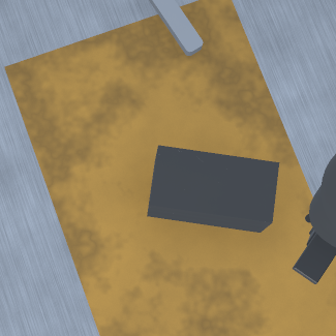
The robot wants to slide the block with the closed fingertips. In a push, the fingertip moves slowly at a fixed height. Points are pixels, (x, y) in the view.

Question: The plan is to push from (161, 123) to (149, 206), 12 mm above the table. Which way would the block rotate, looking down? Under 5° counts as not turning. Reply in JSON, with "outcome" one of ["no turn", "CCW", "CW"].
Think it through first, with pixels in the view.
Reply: In the view, it goes mostly down.
The center of mass is at (210, 190). Projected to the push's height, it's at (208, 194).
The push's line passes left of the center of mass.
Pushing down, left of the center of mass, turns it counterclockwise.
Answer: {"outcome": "CCW"}
